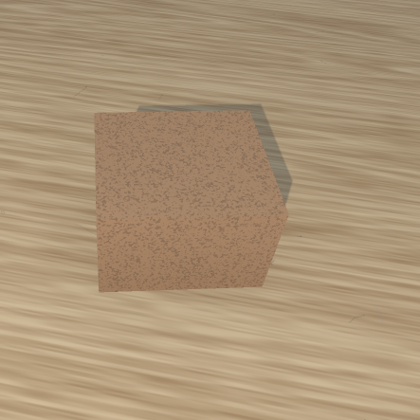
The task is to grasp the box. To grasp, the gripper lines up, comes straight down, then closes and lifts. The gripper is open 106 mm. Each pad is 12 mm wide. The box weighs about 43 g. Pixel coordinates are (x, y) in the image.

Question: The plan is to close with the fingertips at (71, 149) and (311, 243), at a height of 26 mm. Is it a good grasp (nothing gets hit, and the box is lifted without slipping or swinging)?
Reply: Yes
